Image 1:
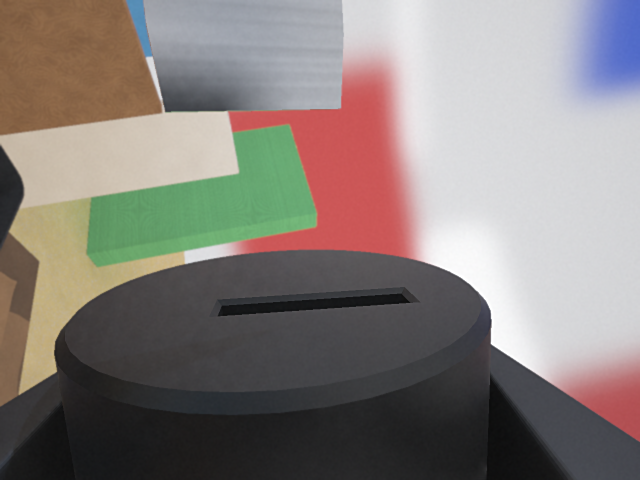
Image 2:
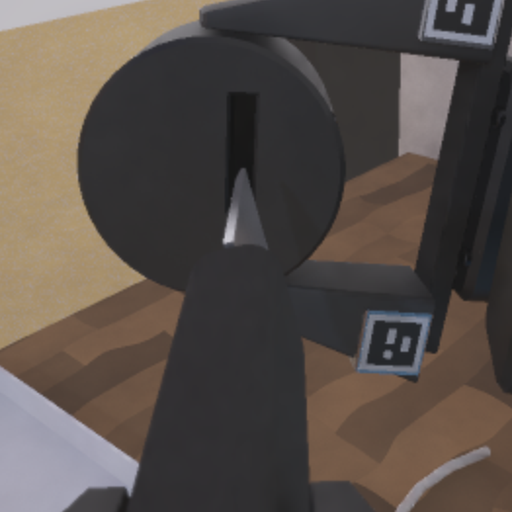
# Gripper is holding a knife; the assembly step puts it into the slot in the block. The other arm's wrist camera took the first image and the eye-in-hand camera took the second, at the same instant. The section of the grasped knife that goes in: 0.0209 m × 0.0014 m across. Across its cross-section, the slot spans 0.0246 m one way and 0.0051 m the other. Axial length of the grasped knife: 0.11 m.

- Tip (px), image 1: (258,110)
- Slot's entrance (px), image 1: (314,300)
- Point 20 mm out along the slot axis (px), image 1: (306,143)
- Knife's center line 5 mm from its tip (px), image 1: (254,62)
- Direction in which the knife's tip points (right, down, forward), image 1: [0.07, 0.98, 0.17]
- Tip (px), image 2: (257,218)
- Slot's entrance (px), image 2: (241,155)
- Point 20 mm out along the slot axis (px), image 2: (236,183)
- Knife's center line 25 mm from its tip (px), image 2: (252,275)
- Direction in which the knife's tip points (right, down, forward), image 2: [0.01, -0.39, 0.92]
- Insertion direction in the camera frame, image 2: [0.00, -0.37, 0.93]
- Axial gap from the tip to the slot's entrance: 23.5 mm
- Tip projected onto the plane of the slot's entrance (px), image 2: (260,181)
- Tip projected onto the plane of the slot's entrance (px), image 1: (272,315)
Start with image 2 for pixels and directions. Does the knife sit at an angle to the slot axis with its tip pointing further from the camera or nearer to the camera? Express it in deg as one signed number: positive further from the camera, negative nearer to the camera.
-1
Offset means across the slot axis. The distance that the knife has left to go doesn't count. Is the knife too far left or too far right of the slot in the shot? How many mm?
Right, 4.4 mm
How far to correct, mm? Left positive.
4.4 mm
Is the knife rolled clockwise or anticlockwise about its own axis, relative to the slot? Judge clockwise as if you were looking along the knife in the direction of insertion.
Anticlockwise
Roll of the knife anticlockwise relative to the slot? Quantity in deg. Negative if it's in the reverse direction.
17
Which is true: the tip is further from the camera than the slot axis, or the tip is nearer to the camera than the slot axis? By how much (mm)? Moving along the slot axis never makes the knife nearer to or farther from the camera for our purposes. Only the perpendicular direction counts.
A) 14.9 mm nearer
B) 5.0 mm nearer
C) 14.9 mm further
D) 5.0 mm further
D
